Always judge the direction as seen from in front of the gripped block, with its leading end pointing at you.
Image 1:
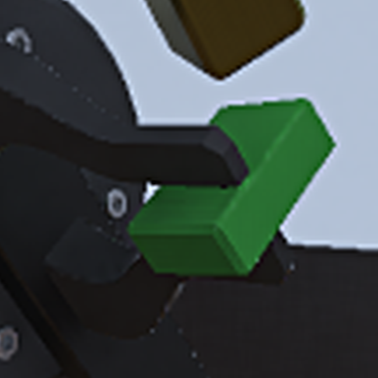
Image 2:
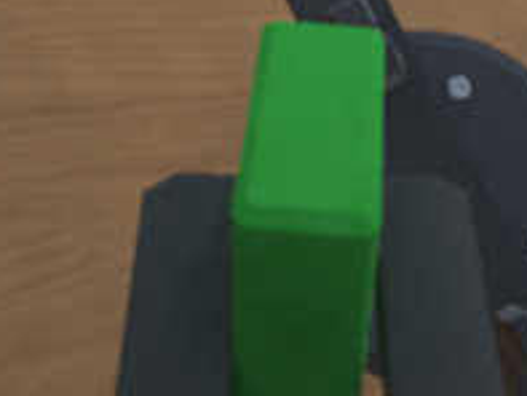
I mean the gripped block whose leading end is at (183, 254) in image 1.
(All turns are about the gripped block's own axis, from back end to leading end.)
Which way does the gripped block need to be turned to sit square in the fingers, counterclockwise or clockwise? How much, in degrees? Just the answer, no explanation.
Clockwise, 5.4°
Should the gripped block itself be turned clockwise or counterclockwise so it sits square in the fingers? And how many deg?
Clockwise, 5.4°
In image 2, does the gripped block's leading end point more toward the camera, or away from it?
Away
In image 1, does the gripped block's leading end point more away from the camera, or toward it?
Toward
